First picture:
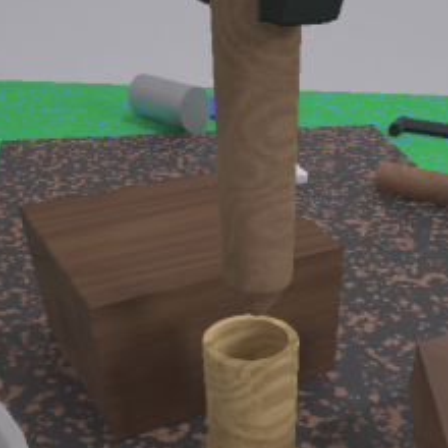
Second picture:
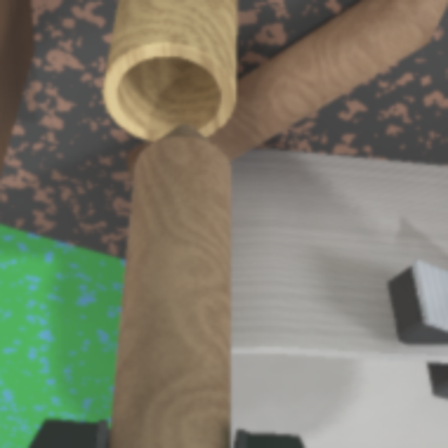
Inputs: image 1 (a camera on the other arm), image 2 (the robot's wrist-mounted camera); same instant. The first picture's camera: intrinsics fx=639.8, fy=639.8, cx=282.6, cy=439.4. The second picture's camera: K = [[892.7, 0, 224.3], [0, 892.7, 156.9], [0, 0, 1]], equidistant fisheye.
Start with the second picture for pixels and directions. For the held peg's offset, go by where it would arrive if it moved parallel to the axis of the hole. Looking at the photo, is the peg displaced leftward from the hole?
No
